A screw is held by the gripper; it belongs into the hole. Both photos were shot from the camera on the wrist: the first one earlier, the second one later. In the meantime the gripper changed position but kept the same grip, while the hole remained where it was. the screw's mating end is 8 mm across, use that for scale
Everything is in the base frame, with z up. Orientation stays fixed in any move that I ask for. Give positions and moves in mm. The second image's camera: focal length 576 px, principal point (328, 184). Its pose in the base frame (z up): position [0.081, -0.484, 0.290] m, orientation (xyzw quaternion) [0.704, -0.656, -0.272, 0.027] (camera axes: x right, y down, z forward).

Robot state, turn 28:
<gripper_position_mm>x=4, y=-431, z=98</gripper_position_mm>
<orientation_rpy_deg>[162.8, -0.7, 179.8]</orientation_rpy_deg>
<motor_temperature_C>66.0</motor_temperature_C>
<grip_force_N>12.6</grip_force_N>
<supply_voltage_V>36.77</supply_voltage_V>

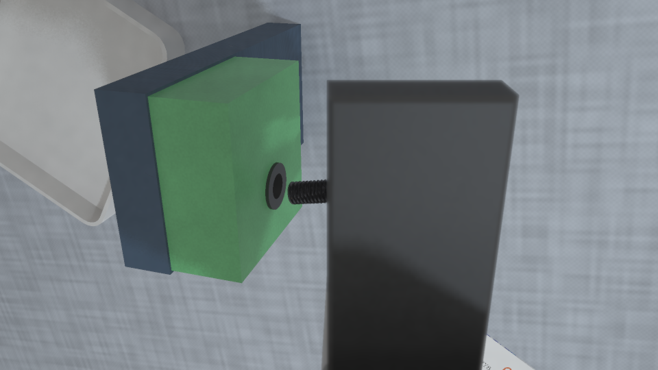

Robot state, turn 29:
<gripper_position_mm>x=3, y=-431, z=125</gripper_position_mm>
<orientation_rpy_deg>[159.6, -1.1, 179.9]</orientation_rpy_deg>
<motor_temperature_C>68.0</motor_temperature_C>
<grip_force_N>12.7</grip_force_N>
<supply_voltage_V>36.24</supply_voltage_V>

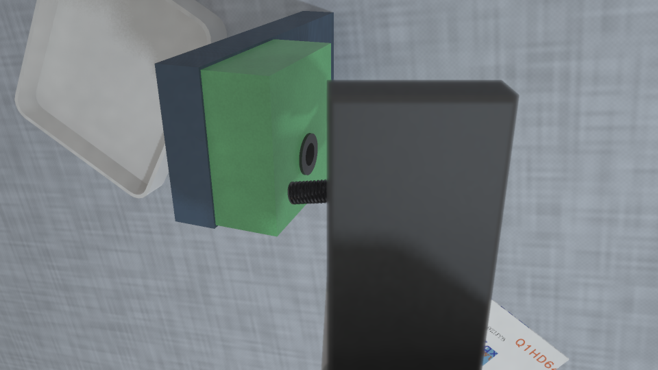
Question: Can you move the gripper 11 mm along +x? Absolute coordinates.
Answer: x=14, y=-431, z=125
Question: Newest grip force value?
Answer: 12.7 N
